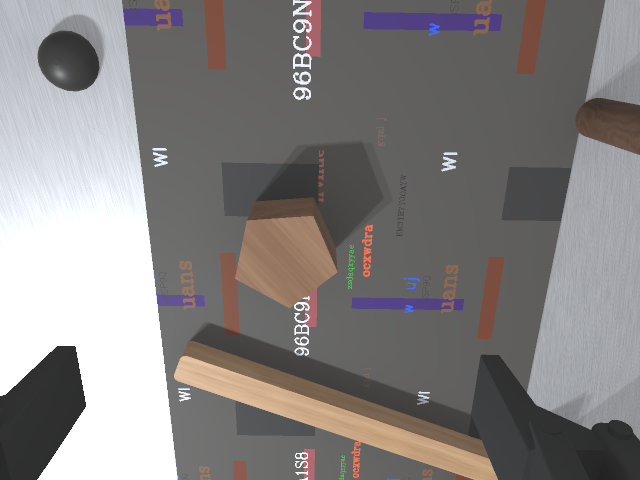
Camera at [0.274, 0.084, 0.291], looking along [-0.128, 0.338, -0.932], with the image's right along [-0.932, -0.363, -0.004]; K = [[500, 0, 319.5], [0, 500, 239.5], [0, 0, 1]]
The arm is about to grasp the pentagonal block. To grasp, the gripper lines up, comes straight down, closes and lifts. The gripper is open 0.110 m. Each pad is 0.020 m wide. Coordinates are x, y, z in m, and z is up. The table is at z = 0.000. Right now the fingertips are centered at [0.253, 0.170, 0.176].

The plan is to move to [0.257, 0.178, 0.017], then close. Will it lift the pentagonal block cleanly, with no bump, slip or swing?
Yes

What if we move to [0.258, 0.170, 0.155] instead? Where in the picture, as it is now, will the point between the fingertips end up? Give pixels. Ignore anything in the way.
[269, 336]

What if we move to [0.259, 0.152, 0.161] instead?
[283, 297]

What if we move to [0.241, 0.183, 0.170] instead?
[303, 413]

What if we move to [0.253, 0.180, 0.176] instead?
[266, 409]

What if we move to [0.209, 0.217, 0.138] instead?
[352, 448]

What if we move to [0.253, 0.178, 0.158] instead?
[275, 365]

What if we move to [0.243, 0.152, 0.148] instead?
[334, 294]

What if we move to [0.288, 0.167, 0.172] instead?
[165, 326]
